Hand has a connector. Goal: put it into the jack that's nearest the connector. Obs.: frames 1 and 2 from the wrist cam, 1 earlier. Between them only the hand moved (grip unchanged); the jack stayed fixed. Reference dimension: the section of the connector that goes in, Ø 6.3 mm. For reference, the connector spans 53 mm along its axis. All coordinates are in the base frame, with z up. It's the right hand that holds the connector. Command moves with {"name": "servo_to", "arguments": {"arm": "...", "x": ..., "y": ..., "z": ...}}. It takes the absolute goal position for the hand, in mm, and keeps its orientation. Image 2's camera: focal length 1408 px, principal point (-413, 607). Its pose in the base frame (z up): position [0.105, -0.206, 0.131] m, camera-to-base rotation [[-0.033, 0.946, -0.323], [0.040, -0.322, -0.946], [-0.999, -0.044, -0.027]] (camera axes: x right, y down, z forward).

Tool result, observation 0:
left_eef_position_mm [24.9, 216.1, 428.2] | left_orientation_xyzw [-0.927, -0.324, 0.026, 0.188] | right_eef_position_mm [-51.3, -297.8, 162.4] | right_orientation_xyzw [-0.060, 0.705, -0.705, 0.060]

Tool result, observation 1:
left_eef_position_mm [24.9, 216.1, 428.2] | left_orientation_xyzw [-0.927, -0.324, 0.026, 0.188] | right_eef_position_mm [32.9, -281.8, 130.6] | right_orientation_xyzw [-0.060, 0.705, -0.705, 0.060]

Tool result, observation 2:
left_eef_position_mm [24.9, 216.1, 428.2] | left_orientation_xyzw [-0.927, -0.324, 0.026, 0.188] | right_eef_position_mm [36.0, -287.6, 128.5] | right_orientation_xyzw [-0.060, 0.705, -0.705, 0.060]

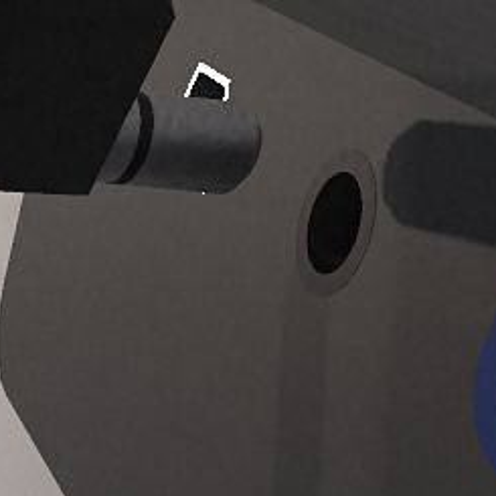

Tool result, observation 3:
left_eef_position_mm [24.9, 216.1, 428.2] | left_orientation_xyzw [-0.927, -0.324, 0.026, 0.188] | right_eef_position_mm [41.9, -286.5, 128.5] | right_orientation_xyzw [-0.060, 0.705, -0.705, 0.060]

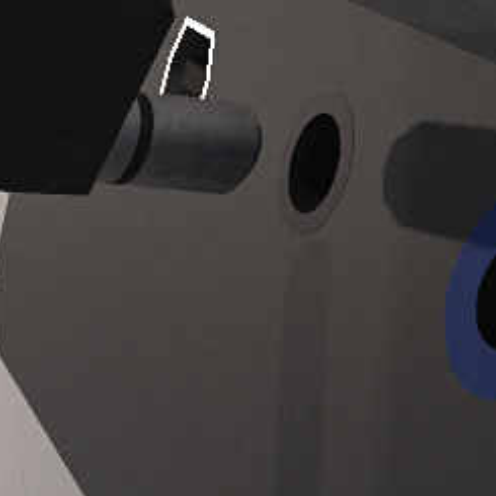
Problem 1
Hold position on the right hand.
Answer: {"name": "servo_to", "arguments": {"arm": "right", "x": 41.9, "y": -286.5, "z": 128.5}}

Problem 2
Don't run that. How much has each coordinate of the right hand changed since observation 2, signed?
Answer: [5.9, 1.1, 0.0]
